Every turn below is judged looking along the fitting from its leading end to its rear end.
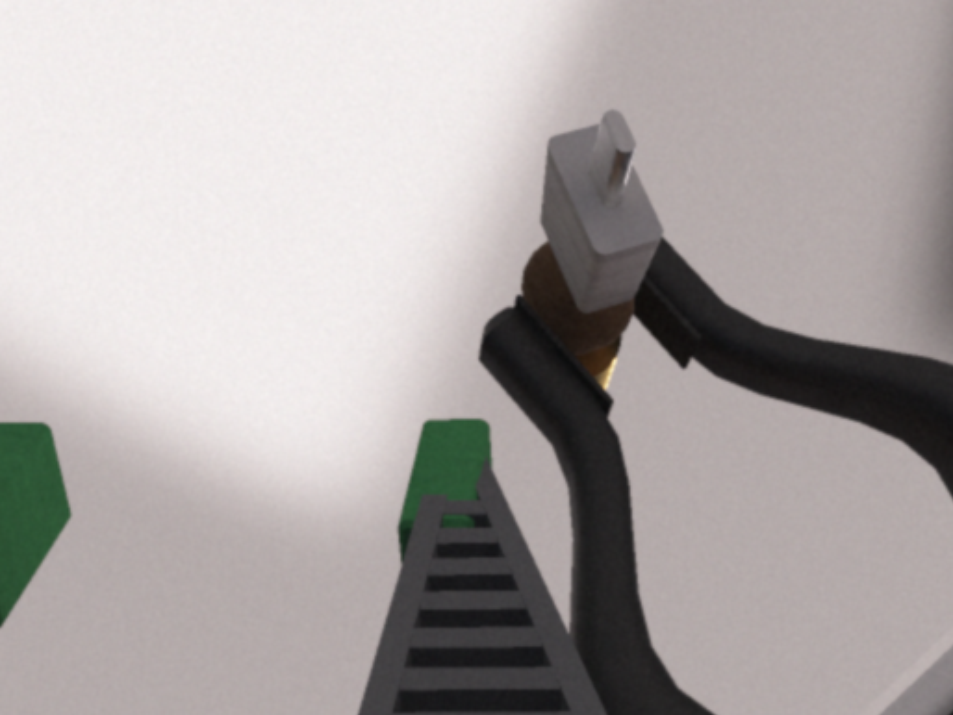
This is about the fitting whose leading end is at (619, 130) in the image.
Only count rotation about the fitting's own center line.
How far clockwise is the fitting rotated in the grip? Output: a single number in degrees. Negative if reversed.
18.4
